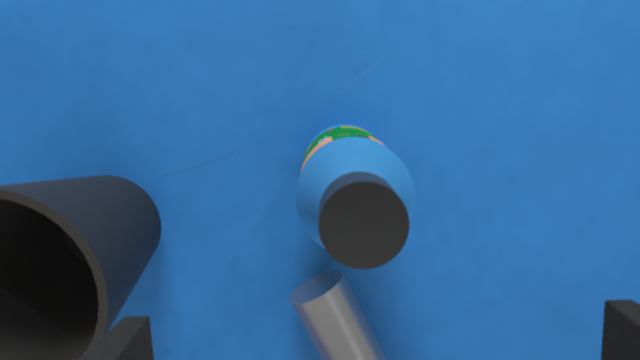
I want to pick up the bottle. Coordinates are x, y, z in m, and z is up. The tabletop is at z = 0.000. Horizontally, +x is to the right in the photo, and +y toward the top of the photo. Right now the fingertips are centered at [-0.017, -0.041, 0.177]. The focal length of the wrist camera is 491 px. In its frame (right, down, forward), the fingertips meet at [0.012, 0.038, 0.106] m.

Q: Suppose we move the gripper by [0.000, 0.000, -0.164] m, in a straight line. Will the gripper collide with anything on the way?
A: Yes
